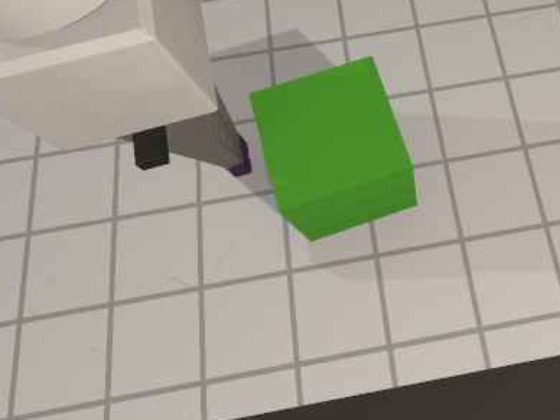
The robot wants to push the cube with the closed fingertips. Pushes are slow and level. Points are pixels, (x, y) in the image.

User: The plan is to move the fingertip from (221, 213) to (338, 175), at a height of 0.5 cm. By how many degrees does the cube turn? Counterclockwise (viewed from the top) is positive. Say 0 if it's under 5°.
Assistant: 0
